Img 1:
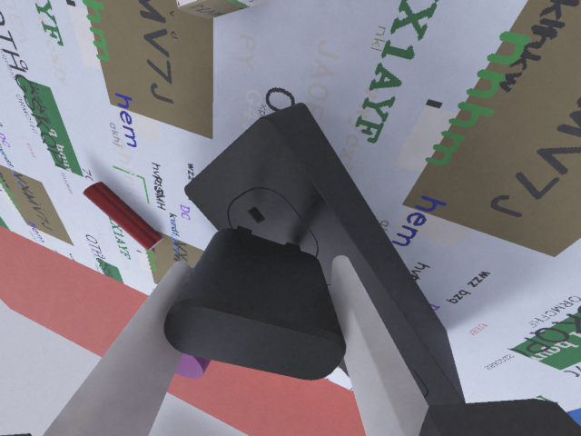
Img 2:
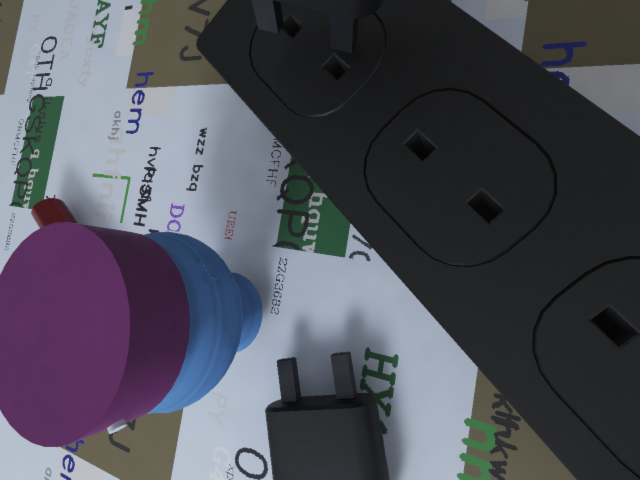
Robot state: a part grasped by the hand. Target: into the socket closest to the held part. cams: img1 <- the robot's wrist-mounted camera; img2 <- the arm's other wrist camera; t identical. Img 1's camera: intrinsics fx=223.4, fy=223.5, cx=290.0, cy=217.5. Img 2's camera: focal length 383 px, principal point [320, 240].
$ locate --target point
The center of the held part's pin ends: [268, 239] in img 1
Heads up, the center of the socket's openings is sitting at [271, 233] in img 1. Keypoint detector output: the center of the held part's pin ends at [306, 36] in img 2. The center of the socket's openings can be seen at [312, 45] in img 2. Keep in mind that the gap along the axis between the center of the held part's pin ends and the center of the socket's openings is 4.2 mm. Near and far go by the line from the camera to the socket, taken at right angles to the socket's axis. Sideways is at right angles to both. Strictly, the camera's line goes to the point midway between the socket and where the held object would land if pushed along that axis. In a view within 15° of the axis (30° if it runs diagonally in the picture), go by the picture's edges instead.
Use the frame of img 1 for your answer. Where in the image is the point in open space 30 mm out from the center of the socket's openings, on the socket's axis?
[238, 284]
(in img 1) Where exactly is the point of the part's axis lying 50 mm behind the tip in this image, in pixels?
[259, 341]
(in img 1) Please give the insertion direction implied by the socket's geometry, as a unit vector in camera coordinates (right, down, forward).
[0.31, -0.52, 0.80]
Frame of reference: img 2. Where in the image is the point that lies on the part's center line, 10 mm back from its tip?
[303, 5]
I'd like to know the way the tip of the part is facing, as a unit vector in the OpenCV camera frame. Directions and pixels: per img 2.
[0.04, 0.32, 0.94]
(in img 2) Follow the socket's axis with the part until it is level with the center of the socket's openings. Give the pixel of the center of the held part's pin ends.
[312, 45]
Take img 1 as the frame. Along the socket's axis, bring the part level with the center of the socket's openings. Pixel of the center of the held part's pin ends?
[271, 233]
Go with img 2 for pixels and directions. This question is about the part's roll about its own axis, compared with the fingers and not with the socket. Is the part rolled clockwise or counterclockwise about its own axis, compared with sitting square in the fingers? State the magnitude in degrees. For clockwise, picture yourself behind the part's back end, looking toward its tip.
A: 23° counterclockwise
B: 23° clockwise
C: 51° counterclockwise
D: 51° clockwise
B
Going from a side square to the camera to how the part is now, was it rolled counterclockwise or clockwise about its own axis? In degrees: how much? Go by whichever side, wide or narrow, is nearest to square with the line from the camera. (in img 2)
clockwise, 25°
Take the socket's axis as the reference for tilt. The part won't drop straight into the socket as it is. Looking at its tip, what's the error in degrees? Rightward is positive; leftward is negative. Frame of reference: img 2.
-24°
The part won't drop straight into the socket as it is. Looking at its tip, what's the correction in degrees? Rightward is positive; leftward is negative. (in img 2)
+24°
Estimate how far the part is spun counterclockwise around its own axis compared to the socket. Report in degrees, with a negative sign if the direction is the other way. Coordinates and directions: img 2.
31
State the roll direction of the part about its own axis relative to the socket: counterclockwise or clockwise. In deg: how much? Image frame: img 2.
counterclockwise, 31°
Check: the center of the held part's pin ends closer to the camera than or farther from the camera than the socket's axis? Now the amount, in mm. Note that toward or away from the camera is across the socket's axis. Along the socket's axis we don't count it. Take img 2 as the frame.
closer, 0.1 mm
